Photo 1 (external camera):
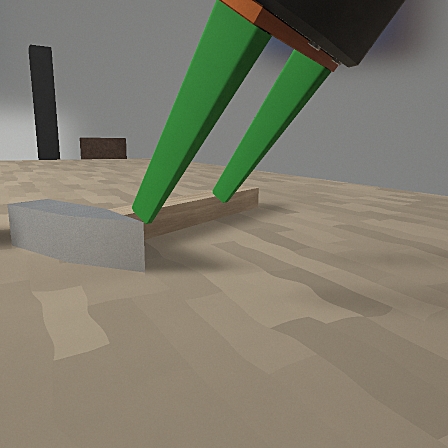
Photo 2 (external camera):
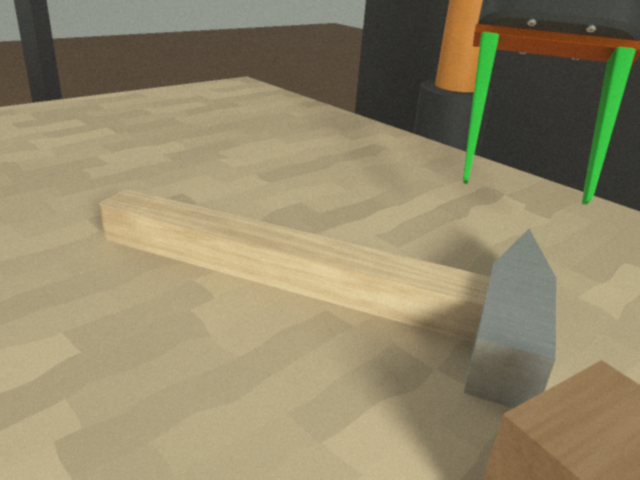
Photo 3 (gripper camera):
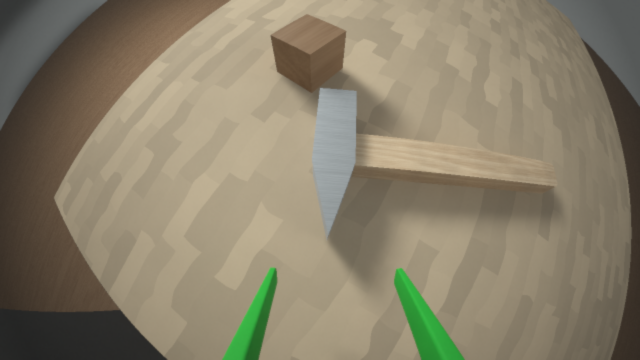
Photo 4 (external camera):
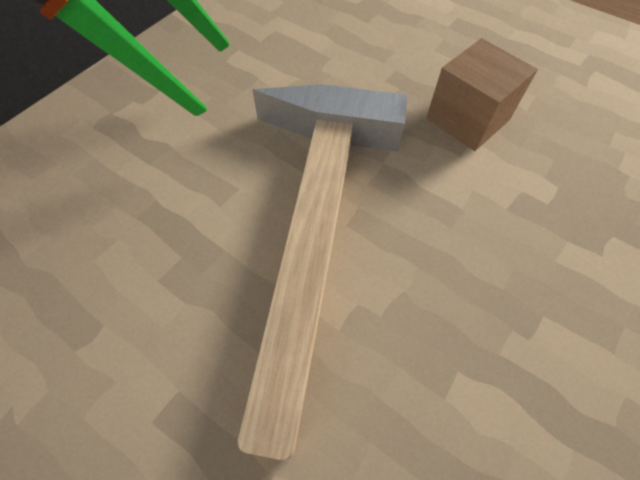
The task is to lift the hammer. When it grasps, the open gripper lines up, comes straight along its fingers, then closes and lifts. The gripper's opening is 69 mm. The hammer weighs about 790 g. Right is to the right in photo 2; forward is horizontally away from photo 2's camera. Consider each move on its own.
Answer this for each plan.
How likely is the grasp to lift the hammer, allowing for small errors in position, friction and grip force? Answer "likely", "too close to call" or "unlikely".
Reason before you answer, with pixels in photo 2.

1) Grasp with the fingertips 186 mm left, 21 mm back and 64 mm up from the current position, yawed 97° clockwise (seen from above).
Open fingertips: (173, 85) and (249, 63)
Their height above the table: 107 mm
Way in: clear.
Between the pads: nothing. They close 98 mm short of it.
Answer: unlikely

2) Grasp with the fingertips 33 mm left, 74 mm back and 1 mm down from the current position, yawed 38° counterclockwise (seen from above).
Open fingertips: (449, 257) and (561, 241)
Their height above the table: 42 mm
Way in: clear.
Between the pads: nothing. They close 9 mm short of it.
Answer: unlikely
